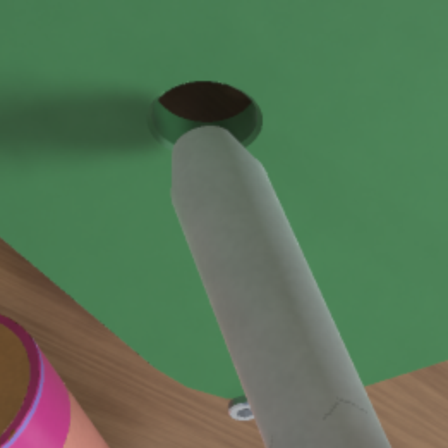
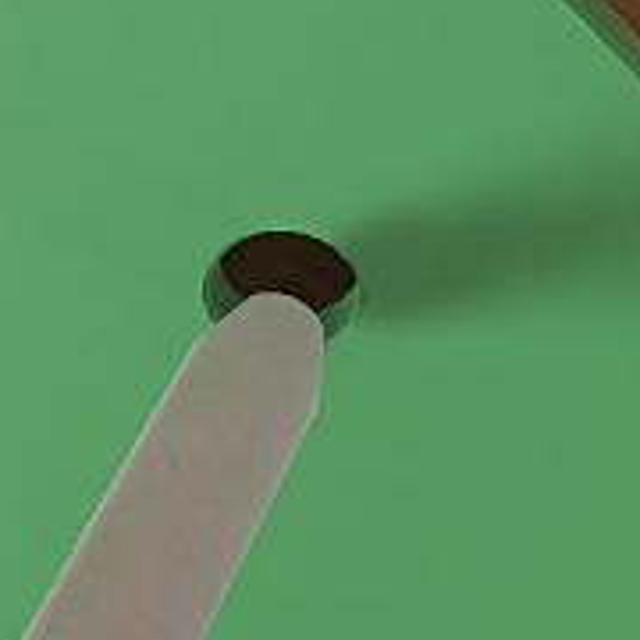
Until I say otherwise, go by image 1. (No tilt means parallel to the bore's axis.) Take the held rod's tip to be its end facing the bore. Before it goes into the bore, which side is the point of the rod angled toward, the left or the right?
It's angled toward the left.
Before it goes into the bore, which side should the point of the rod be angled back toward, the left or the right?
It should be angled back toward the right.
